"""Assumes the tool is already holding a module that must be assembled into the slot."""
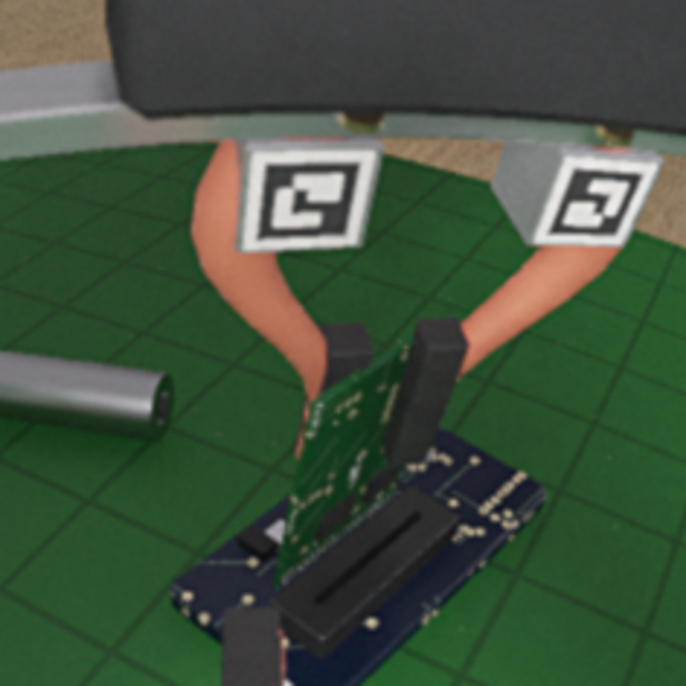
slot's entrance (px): (370, 555)
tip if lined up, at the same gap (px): (372, 543)
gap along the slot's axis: 3.8 mm
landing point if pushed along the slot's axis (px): (333, 551)
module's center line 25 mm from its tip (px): (355, 469)
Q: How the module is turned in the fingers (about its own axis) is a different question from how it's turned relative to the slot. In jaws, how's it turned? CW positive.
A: -31°
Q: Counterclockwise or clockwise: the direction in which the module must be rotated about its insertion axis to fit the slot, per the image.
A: counterclockwise
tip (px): (334, 539)
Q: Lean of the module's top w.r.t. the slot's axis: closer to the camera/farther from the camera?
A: closer
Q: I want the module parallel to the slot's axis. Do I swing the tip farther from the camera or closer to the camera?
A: closer
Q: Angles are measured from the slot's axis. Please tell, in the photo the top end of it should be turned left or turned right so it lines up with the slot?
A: left
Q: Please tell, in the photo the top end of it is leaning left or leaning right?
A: right
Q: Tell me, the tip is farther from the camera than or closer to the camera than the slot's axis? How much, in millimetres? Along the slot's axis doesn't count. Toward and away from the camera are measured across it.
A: 0.1 mm farther
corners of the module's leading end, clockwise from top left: (272, 583), (386, 493), (391, 498), (278, 588)
